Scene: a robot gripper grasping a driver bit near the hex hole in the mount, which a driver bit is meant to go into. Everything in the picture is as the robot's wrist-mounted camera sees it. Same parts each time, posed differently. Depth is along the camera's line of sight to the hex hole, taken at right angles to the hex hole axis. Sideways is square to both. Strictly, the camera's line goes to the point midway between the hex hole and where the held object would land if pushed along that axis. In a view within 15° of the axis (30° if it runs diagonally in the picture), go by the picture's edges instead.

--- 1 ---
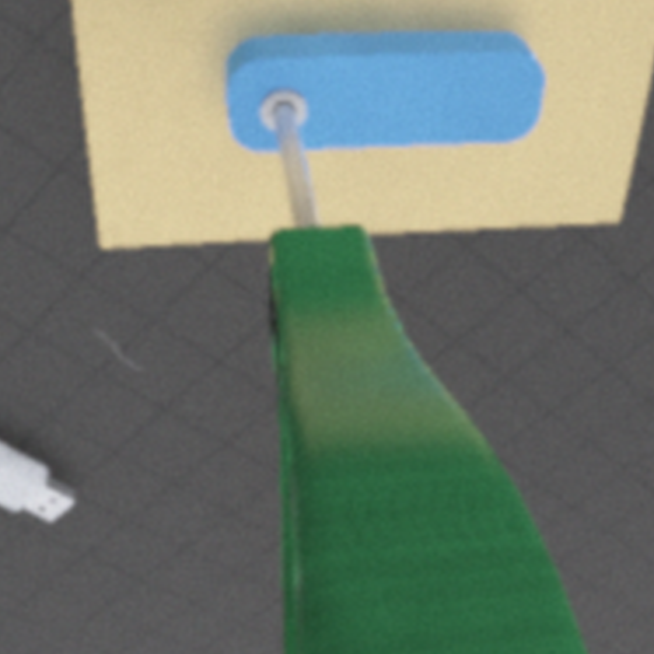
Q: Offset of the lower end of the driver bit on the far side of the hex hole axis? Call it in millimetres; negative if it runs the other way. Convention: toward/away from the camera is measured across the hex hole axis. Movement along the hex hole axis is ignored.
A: 0.0

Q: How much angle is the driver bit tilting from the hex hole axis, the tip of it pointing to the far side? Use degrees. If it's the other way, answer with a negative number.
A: 0

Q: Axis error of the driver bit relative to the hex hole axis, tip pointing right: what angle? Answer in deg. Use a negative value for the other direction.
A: 0

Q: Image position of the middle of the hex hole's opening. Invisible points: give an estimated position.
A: [283, 112]

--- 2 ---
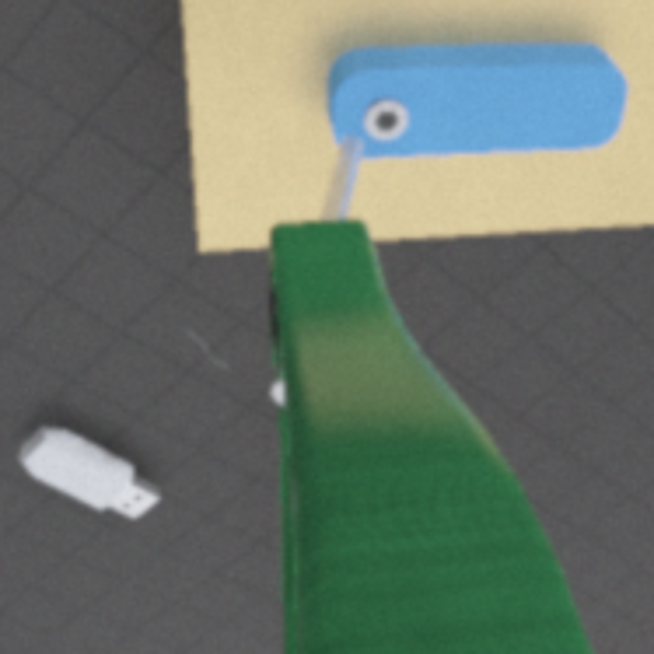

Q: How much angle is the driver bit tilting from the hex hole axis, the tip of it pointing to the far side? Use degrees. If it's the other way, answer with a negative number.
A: +11

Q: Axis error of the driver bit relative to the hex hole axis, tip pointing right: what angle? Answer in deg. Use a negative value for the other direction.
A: +13

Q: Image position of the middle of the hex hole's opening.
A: [386, 120]

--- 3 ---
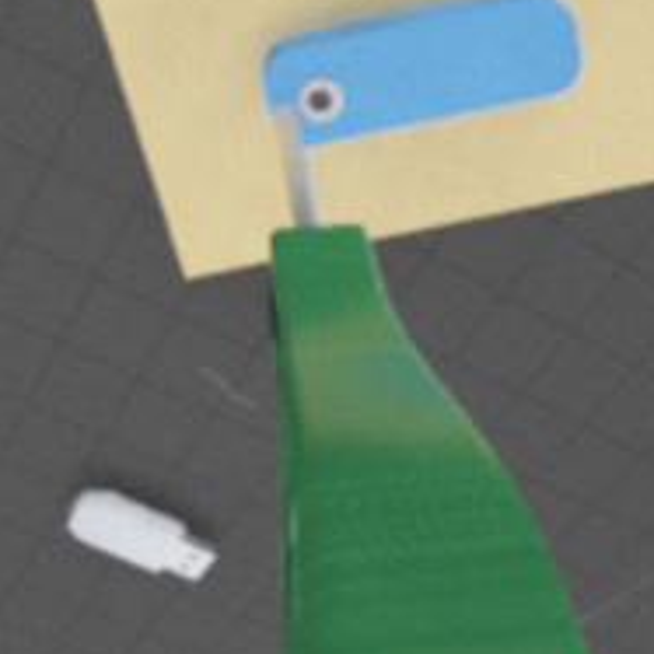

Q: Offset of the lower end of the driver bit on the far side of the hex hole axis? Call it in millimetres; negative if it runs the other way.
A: +0.6

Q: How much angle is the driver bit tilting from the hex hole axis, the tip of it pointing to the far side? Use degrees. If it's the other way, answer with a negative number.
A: -9

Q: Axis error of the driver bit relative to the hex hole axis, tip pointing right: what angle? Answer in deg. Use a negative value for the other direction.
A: -5

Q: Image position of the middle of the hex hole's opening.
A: [320, 100]

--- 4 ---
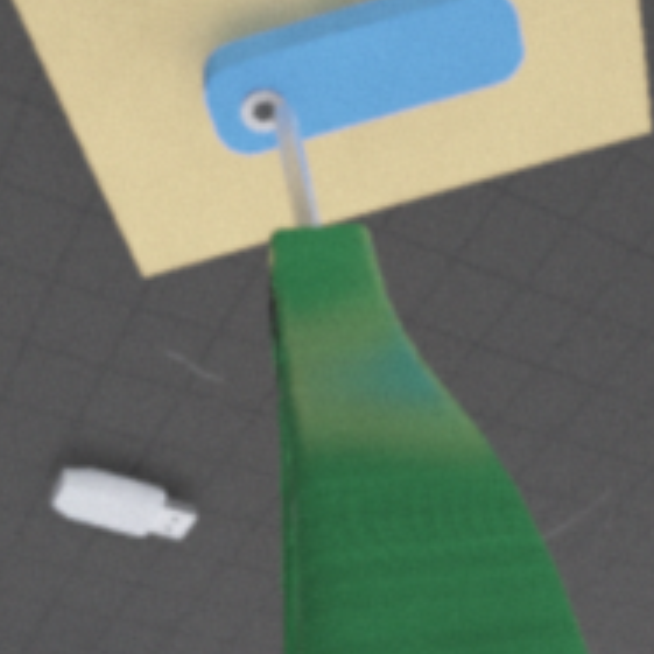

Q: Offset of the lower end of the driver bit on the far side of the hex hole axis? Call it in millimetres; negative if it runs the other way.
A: -0.3

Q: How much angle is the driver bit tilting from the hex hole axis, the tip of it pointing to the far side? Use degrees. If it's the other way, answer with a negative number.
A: 0

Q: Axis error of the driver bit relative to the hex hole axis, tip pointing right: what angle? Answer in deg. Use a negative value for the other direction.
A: 0

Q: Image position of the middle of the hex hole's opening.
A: [264, 111]

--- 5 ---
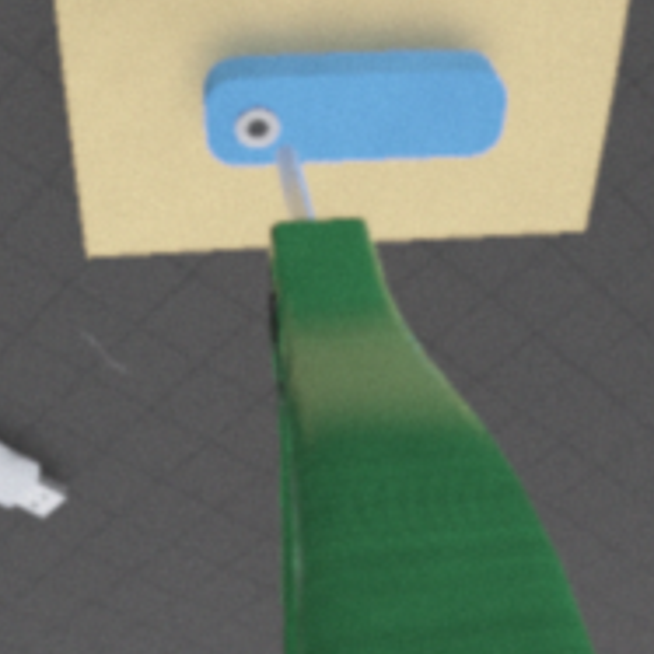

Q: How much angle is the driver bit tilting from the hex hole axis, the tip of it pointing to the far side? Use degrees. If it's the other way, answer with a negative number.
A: +8

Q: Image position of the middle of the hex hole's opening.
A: [257, 129]
